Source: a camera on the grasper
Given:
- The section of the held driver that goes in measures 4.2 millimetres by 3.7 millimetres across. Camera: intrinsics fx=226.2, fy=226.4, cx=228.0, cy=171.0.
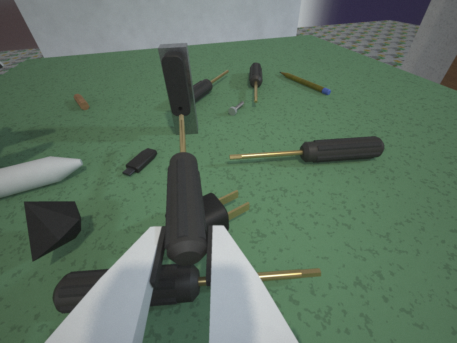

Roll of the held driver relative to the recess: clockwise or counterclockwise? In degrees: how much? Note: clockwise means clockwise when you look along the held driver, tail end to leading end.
Hard to tell from this view: somewhere between 21° clockwise and 33° counterclockwise. A closer look or another angle would help.
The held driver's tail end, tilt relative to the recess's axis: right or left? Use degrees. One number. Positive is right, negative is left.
5
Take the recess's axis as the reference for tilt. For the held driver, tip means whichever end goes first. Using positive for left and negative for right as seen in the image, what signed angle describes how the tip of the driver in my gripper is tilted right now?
5°
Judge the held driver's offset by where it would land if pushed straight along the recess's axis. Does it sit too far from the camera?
No.
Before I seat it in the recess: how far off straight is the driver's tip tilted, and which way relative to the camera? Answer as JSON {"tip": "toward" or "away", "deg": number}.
{"tip": "away", "deg": 2}
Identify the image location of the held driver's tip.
x=181, y=116
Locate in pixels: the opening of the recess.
x=180, y=108
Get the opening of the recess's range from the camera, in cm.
21.3 cm
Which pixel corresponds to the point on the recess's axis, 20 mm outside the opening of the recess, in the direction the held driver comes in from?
x=178, y=119
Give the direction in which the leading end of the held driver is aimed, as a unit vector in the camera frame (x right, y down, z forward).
[-0.18, -0.64, 0.75]
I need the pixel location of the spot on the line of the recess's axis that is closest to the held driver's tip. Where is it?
x=178, y=117
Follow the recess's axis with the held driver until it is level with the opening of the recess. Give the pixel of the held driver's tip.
x=182, y=107
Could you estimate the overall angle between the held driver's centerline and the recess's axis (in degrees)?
6
